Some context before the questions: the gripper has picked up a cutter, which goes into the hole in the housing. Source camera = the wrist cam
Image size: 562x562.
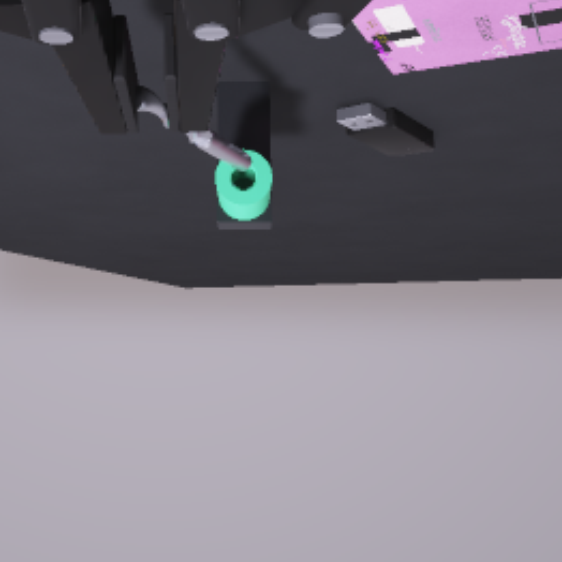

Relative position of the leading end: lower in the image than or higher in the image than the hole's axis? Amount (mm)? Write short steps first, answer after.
Leading end at [243, 162], hole at [243, 176]
Gap along the axis ≈ 7.1 mm
Pushed straight in, it lands at [243, 169]
Its miss has a component of 7.7 px toward the top of the picture
Scale that way ≈ 3.7 px/mm
Offset = 7.7 / 3.7 = 2.1 mm
Answer: 2.1 mm higher
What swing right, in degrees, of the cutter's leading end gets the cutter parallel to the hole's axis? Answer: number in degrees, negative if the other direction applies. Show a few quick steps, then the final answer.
Leading end at [243, 162]
50 mm back along its center line: [151, 105]
If it were straight, that would be at [241, 97]
The difference has a component of 90.7 px left
At about 5.09 px/mm, that's 90.7 / 5.09 = 17.8 mm
Its tail end leans asin(17.8 / 50) = 21° that way, so its leading end points right
Answer: -21
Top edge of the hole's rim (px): [243, 165]
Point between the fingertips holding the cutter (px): [153, 105]
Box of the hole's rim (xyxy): [231, 165, 255, 188]
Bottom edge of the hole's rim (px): [243, 188]
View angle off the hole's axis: 13 degrees
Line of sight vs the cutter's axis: 25 degrees
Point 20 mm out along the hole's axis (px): [243, 157]
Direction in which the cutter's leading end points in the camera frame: [0.46, 0.26, 0.85]
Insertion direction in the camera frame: [0.11, 0.29, 0.95]
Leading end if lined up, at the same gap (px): [243, 170]
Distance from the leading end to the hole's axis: 2.1 mm
